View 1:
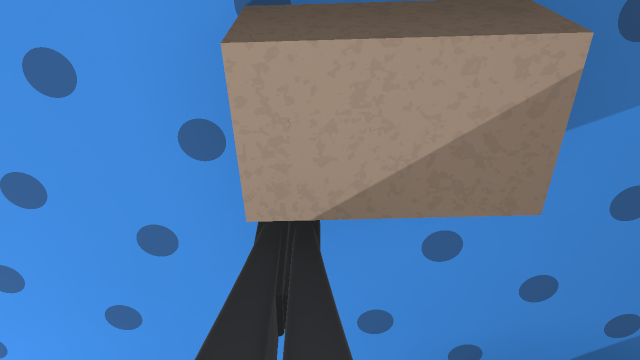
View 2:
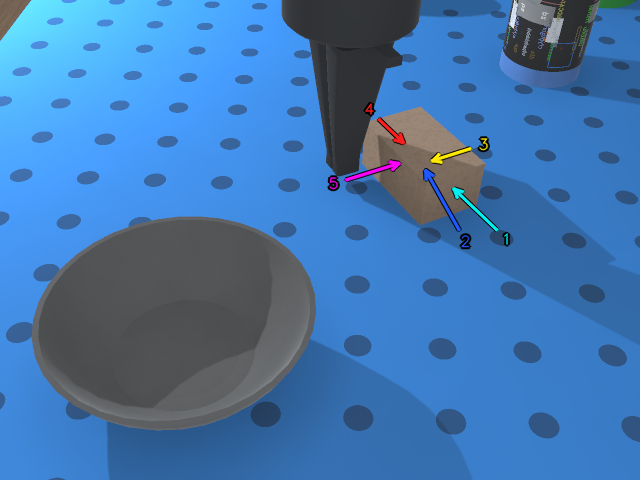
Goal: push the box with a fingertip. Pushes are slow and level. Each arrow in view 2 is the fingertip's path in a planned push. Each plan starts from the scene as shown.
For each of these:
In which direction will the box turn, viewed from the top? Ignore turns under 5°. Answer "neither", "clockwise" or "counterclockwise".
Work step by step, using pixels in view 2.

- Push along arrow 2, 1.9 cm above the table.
Center of mass: (420, 163)
Path: (459, 229) to (425, 170)
The line of the push goes through the center of mass.
That leaves almost no lever to turn it.
Answer: neither

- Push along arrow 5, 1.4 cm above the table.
Center of mass: (420, 163)
Path: (346, 179) to (398, 163)
Looking along the push, its line passes 1.1 cm left of the center of mass.
Pushing on the left turns it clockwise.
Answer: clockwise
